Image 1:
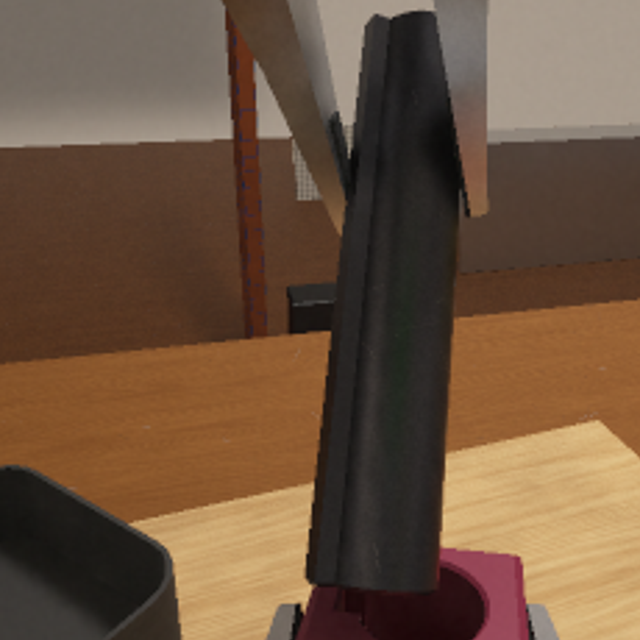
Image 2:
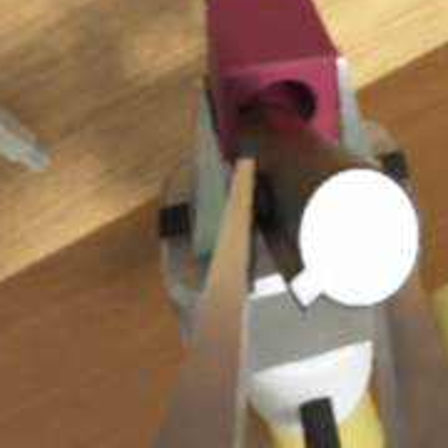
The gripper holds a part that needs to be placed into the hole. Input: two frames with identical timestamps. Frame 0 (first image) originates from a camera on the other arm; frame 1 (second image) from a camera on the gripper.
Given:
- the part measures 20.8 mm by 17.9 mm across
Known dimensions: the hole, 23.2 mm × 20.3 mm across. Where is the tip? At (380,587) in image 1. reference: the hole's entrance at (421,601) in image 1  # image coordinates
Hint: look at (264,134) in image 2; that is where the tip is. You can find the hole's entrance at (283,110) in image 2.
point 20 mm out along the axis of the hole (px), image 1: (427,490)
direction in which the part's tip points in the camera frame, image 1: [-0.08, 0.95, -0.31]
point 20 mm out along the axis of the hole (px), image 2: (298,161)
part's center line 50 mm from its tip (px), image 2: (296,168)
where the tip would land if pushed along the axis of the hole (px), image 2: (261,123)
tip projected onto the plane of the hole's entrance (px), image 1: (379,612)
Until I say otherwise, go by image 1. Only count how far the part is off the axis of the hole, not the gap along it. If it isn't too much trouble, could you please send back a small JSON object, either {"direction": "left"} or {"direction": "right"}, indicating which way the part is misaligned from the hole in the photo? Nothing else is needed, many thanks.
{"direction": "left"}
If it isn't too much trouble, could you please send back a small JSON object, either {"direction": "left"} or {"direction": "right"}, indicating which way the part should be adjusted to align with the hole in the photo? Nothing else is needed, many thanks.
{"direction": "right"}
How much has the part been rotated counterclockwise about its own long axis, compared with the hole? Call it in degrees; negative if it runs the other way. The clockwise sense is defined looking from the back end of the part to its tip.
31
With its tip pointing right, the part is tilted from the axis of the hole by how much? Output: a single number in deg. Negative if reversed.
-2
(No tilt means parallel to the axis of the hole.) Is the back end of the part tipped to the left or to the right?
right
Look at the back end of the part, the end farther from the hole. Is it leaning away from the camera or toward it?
Away
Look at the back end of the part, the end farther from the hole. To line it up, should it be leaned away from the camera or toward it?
Toward it
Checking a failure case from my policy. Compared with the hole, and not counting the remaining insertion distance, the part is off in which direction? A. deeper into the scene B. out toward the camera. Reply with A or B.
B
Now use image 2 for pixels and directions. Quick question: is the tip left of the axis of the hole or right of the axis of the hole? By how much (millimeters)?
left, 6.9 mm
